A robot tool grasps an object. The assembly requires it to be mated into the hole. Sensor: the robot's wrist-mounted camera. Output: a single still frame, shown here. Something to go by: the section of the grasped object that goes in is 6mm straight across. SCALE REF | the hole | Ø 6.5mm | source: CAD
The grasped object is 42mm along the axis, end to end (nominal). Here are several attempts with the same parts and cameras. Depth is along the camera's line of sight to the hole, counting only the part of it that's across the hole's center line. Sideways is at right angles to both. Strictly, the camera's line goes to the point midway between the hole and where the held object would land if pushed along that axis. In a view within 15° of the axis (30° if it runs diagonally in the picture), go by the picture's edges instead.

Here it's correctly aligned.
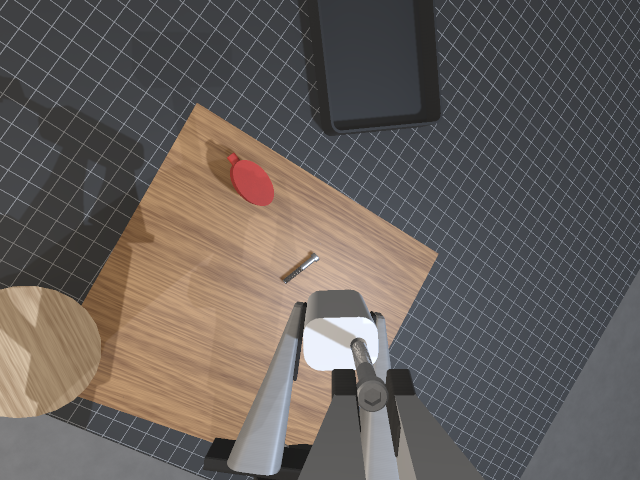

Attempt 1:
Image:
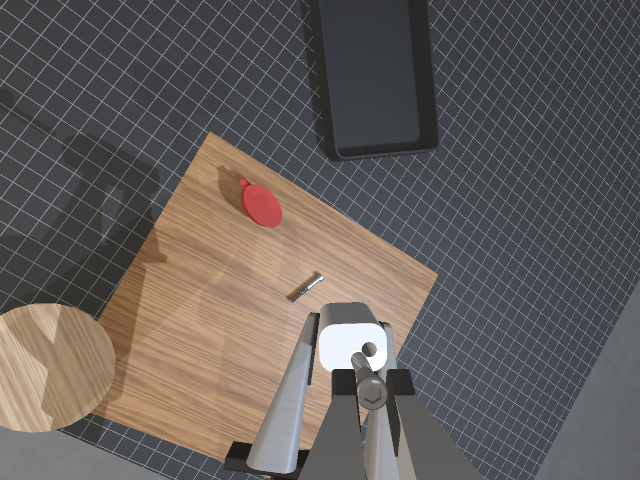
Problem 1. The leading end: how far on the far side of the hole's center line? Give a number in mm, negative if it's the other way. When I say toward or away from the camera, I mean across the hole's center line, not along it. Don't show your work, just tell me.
-3.9

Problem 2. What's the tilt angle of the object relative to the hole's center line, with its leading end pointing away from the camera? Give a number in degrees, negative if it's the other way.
3

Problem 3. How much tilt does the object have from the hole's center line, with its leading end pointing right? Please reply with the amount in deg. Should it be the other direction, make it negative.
-1

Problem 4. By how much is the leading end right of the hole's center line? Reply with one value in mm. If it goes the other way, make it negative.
-5.4
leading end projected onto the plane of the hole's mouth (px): [354, 345]

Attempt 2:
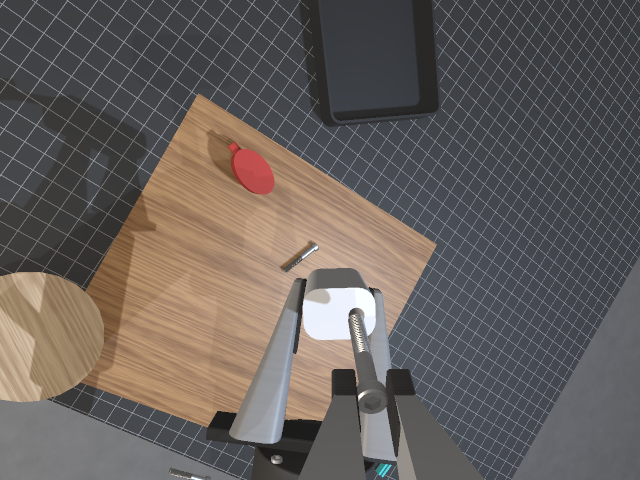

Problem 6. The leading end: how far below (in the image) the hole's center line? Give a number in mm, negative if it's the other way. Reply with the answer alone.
-1.4

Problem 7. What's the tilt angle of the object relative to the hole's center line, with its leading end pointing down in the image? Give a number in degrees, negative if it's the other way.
-19

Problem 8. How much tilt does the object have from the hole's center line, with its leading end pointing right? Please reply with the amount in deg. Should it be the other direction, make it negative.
-2

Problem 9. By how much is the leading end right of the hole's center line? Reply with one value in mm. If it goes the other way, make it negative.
-1.2
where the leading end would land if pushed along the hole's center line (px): [353, 312]

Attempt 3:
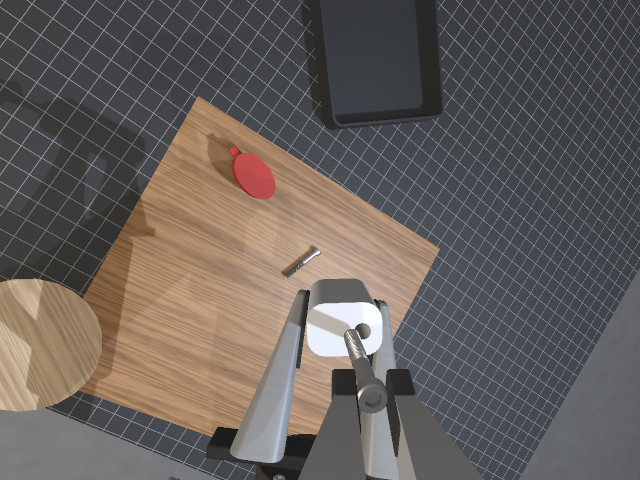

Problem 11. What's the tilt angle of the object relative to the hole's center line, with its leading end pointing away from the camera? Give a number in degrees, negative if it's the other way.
-9

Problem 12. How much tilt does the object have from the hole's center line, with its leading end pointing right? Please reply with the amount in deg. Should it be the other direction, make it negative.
-2

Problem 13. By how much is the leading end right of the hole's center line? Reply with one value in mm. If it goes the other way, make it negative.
-4.6
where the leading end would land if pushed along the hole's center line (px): [350, 333]

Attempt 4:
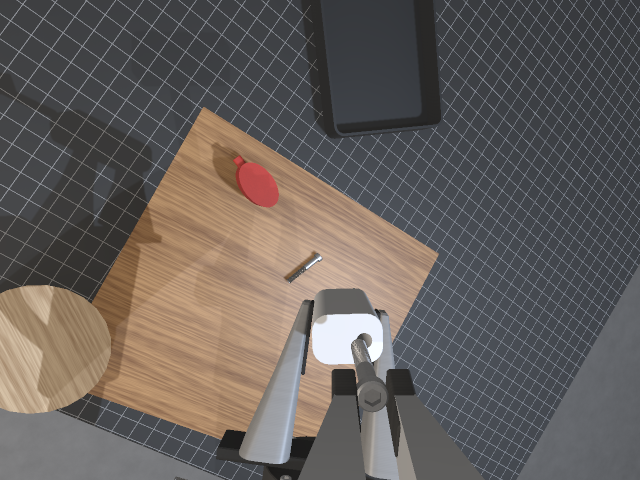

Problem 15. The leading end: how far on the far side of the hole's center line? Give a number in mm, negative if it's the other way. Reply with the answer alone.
-3.0

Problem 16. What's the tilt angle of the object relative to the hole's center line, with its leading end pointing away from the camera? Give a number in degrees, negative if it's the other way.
-1

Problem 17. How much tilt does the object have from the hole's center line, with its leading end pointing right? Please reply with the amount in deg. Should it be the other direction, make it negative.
0

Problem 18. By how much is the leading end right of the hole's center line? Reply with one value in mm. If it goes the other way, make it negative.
-2.8
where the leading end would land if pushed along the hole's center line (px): [355, 335]

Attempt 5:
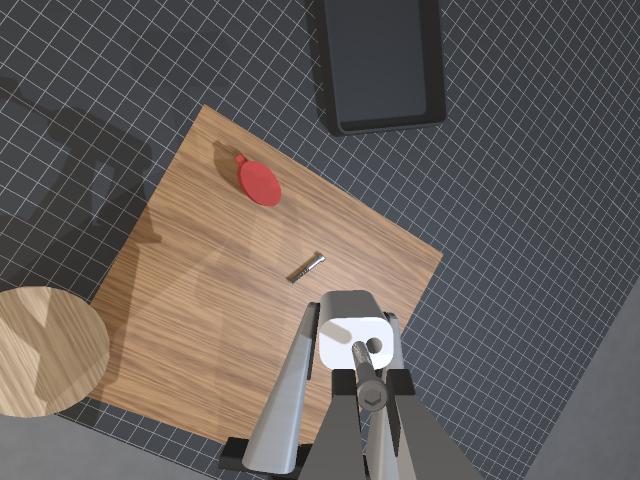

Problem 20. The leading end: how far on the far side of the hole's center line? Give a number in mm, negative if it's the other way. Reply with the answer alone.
-2.5

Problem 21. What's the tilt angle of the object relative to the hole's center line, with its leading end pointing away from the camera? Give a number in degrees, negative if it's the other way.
0

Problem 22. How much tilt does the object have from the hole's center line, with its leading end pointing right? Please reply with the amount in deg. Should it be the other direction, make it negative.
0

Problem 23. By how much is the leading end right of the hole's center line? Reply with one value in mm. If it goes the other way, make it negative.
-5.7
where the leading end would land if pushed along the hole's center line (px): [358, 344]

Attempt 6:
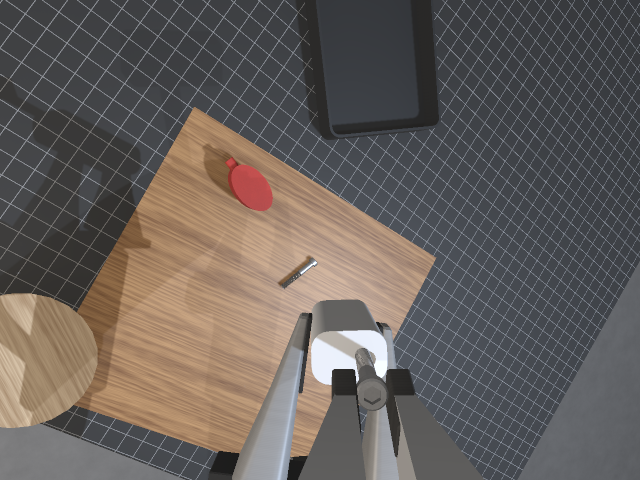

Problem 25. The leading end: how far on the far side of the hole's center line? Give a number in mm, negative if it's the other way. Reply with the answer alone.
-2.2

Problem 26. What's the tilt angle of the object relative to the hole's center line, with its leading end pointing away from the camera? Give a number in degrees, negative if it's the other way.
5

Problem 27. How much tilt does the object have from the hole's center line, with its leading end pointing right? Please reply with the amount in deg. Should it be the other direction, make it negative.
1

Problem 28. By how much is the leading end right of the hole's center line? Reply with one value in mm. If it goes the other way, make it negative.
-1.2
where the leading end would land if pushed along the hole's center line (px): [362, 354]

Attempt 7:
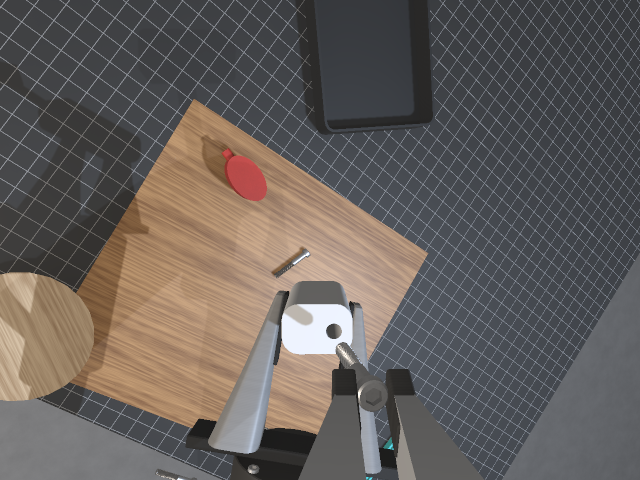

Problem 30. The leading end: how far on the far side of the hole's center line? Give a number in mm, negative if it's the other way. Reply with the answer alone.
3.4

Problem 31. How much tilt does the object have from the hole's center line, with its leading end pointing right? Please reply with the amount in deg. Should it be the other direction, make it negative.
-9

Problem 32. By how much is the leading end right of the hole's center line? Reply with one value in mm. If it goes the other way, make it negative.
2.5
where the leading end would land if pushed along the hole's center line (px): [341, 338]
